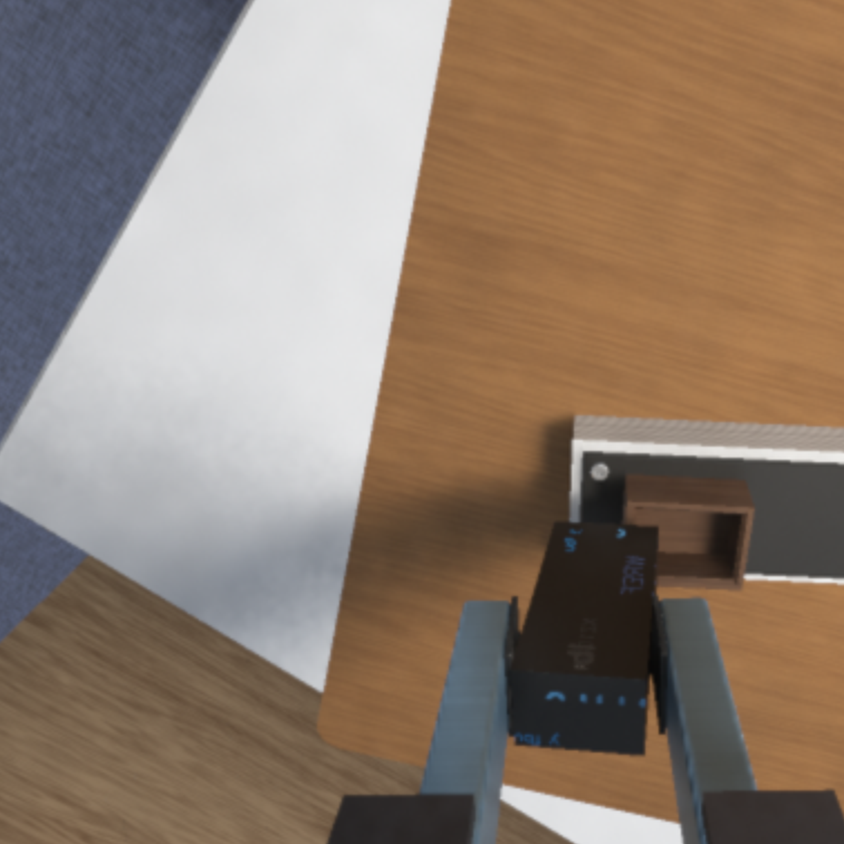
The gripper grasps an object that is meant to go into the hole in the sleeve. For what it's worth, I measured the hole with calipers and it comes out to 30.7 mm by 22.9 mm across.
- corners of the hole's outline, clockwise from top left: (636, 511), (742, 516), (733, 582), (631, 577)

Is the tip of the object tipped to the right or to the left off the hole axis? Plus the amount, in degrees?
right, 5.8°

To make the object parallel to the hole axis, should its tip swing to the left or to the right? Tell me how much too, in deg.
left, 5.8°
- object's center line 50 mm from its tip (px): (586, 669)
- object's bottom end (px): (606, 556)
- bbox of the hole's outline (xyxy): [631, 511, 742, 582]
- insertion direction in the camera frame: [0.03, -0.44, 0.90]
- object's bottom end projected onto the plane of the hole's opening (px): (606, 549)
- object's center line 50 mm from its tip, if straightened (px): (607, 670)
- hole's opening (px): (686, 547)
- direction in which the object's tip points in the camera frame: [0.13, -0.44, 0.89]
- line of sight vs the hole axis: 32.7°
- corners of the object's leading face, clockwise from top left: (554, 520), (658, 526), (656, 591), (556, 585)

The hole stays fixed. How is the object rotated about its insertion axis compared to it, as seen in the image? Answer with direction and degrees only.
counterclockwise 3.3 degrees

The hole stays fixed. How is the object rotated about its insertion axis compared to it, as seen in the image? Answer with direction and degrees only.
counterclockwise 3.3 degrees

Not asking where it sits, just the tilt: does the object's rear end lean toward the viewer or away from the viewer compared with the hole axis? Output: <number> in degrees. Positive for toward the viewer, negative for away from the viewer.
0.7

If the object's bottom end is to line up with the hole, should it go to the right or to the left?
right
